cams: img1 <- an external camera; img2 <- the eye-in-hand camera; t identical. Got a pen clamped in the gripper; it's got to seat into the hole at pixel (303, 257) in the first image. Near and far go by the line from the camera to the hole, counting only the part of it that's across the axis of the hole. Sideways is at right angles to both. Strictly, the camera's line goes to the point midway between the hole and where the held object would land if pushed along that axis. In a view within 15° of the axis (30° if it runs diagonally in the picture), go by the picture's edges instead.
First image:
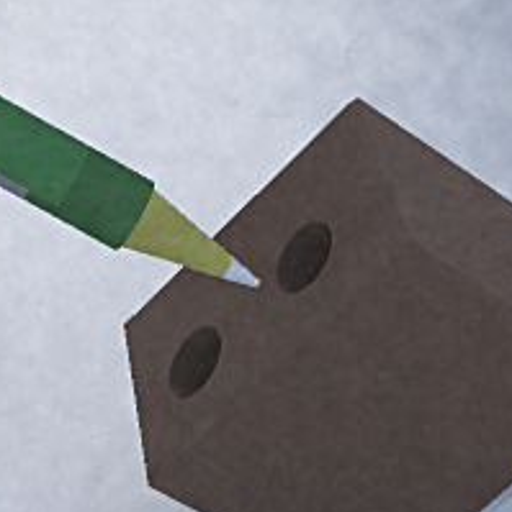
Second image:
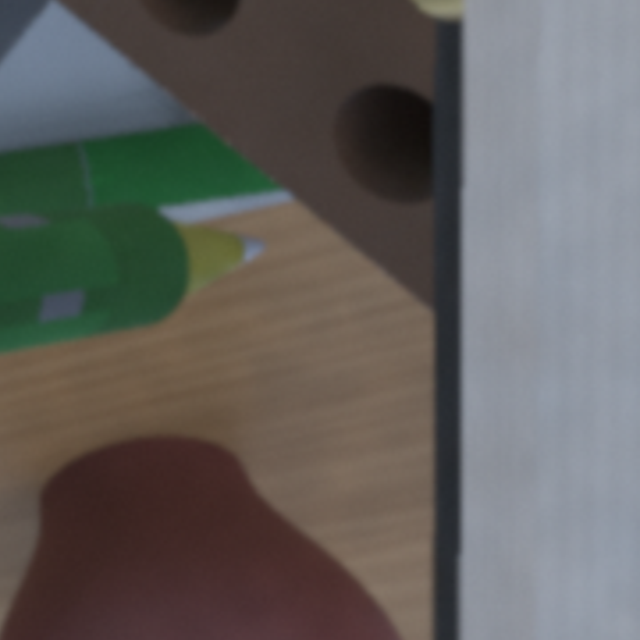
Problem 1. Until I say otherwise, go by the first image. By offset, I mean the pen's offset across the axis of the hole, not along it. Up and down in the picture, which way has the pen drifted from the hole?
Down

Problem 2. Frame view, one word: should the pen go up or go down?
up

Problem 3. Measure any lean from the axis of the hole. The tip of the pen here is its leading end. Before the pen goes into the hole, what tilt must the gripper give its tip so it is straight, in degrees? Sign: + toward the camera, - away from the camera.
-19°

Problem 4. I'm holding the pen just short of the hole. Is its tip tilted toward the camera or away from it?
Toward the camera.

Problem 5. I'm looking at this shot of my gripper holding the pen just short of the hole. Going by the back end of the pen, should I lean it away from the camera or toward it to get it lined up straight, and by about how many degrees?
Toward the camera, 19°

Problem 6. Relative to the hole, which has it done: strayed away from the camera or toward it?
toward
